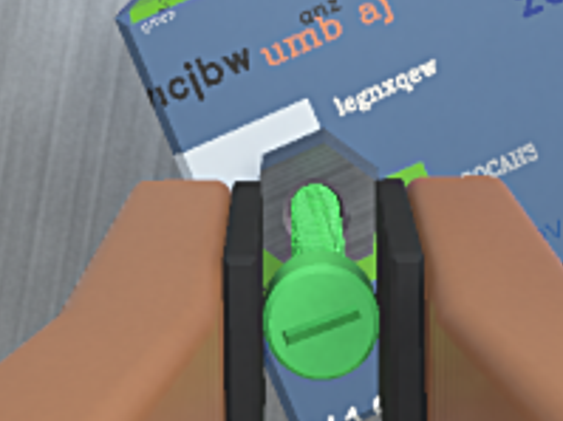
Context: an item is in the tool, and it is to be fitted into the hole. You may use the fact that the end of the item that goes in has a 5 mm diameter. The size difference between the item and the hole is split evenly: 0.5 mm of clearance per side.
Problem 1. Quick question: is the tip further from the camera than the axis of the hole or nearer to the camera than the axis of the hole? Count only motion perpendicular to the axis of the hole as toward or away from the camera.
Nearer

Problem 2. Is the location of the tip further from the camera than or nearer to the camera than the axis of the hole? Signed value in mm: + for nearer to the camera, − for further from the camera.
+3.8

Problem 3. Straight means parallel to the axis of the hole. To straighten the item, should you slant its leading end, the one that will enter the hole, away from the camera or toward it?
away

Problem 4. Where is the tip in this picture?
(315, 207)

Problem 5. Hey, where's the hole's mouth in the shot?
(316, 212)

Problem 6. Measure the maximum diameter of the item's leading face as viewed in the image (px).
47 px

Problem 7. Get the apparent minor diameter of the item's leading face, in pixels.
46 px

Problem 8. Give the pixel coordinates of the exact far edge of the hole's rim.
(317, 239)

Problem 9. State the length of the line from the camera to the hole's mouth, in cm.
15.5 cm

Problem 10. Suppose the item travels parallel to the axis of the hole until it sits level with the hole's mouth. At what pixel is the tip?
(314, 178)
